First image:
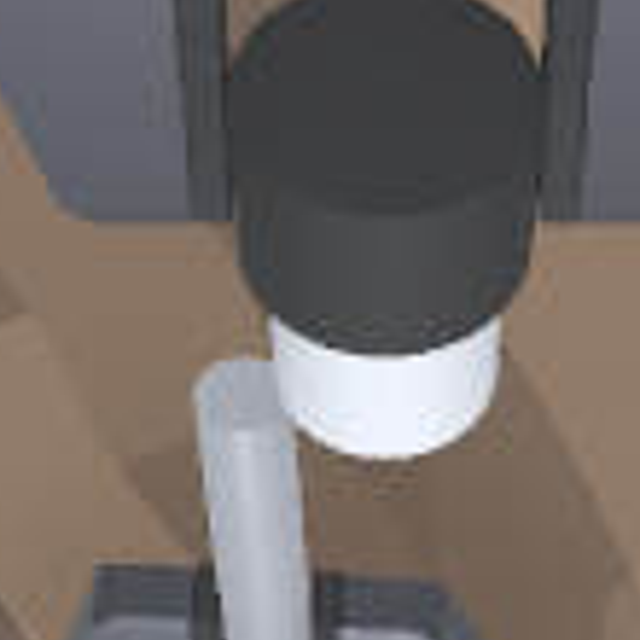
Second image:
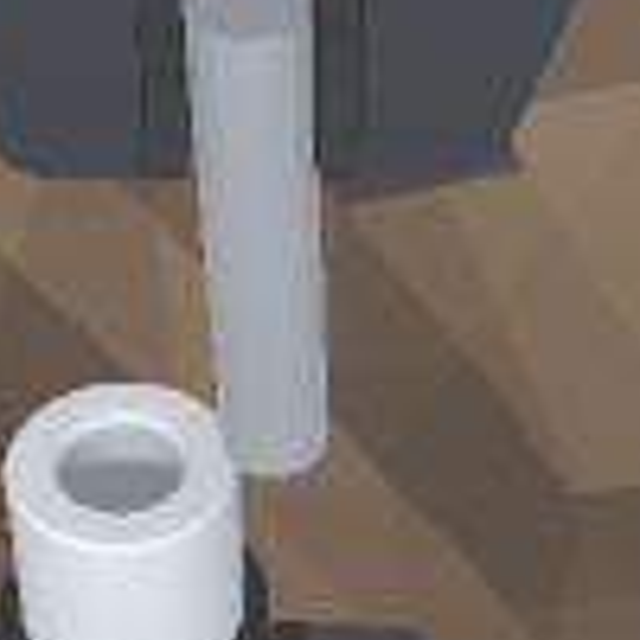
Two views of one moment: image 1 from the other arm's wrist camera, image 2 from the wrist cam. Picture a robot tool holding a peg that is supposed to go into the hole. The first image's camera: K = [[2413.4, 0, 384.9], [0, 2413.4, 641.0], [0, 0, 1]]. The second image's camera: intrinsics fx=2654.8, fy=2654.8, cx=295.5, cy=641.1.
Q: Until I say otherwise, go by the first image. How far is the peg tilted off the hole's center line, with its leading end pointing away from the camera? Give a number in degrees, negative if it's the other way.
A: 5
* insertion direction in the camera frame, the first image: [0.00, -0.49, -0.87]
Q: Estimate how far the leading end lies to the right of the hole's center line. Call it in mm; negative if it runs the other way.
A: -8.7
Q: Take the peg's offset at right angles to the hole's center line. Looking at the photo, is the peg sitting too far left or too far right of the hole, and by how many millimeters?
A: Too far left, 8.7 mm
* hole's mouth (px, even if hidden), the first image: [385, 368]
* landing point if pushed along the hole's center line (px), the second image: [275, 465]
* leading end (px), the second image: [274, 435]
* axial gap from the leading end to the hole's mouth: 2.4 mm
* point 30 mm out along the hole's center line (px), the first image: [385, 618]
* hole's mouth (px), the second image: [121, 460]
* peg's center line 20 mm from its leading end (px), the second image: [257, 178]
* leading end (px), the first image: [242, 393]
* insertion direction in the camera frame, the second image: [0.01, 0.64, 0.77]
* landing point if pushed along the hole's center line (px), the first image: [239, 370]
